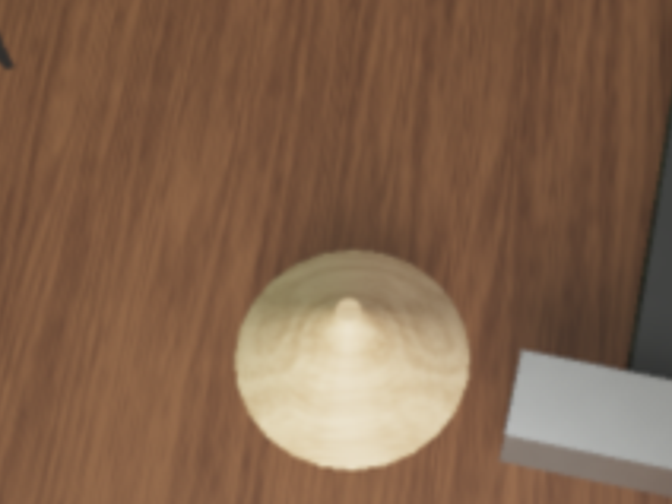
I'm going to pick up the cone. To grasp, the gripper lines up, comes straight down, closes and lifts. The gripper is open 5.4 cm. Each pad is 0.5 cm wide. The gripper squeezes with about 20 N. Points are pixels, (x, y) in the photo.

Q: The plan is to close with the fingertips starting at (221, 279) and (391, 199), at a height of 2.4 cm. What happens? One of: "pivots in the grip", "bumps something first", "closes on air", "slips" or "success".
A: closes on air
